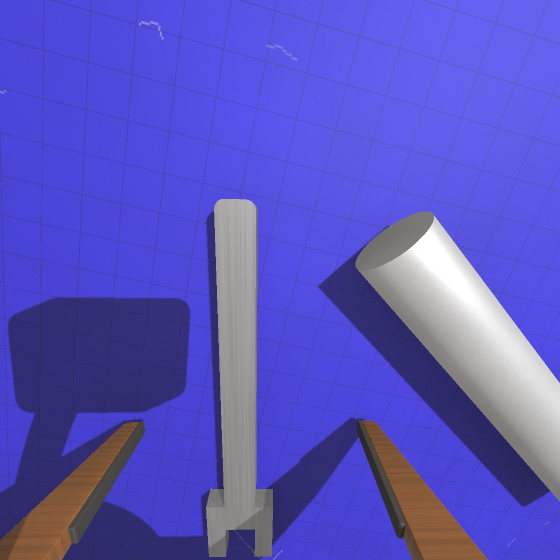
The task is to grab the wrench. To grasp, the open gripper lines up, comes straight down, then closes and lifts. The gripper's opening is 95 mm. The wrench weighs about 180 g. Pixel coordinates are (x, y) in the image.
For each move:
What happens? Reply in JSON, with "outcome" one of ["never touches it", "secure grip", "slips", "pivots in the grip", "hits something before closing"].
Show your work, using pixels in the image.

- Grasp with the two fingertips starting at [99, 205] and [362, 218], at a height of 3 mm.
Way in: a finger hits the steel rod at [427, 230].
Answer: {"outcome": "hits something before closing"}
